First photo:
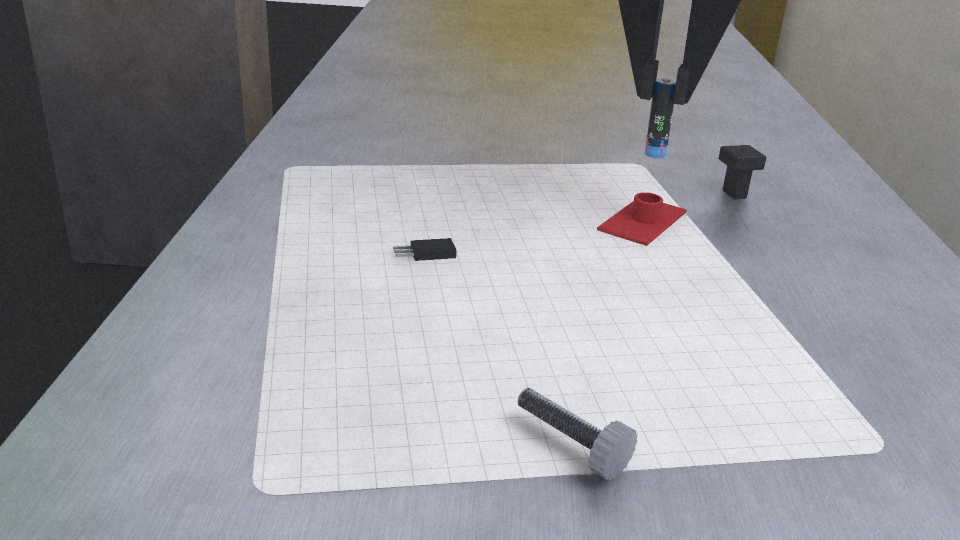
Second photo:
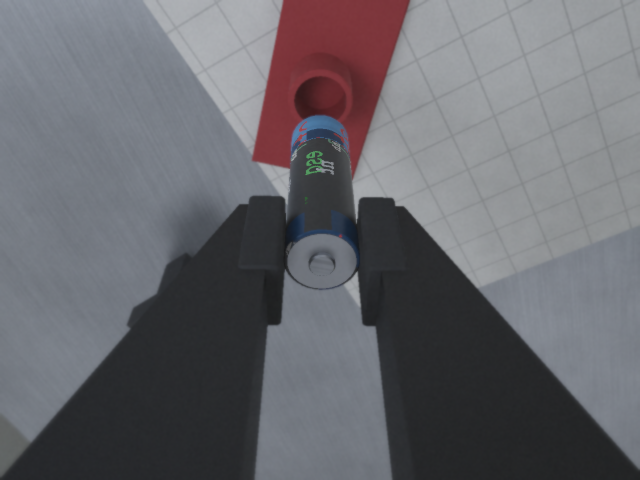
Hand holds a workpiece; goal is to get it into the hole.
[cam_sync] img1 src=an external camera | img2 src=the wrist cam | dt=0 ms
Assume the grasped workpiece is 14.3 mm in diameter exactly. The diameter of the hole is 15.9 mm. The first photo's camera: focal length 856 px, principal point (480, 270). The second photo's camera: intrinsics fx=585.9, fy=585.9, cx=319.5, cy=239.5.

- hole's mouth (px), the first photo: (648, 197)
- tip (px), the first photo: (655, 154)
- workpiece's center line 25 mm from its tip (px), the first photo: (660, 118)
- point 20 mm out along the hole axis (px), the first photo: (653, 170)
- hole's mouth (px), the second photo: (320, 101)
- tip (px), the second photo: (319, 140)
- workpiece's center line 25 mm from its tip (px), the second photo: (320, 191)
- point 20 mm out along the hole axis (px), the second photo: (320, 131)
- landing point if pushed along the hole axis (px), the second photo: (320, 91)
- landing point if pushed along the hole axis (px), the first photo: (648, 199)

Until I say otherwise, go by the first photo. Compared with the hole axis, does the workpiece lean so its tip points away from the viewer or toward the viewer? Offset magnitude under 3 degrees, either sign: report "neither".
neither

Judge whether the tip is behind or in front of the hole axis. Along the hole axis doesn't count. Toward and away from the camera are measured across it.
in front

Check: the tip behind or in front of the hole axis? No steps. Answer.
in front

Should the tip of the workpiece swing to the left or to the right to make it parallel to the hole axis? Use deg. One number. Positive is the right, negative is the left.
-1

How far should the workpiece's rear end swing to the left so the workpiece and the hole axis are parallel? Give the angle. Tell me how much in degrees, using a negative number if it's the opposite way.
-1

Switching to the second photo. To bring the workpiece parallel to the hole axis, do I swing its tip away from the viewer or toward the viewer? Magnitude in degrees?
1 degree toward
